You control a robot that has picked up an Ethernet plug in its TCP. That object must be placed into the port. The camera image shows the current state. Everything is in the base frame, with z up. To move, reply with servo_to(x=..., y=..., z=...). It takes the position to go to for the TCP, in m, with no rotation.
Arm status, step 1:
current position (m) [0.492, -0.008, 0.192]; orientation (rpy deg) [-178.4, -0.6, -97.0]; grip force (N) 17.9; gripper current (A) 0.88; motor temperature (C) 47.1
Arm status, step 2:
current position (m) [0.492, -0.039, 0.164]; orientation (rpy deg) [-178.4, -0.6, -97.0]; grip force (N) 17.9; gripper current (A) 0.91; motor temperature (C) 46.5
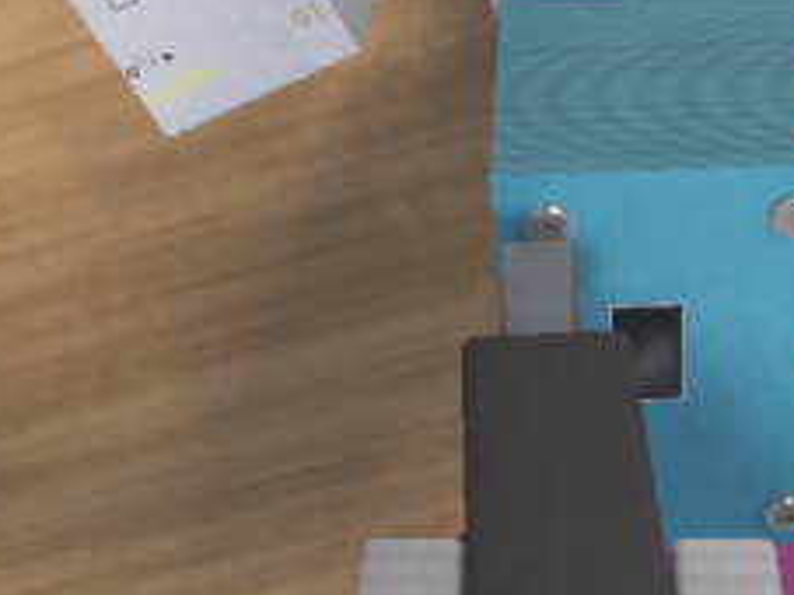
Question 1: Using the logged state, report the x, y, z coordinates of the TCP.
[0.492, -0.039, 0.164]
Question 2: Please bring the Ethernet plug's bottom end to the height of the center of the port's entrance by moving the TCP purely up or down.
servo_to(x=0.492, y=-0.039, z=0.155)
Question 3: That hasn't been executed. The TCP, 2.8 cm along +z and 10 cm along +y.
servo_to(x=0.492, y=0.061, z=0.192)
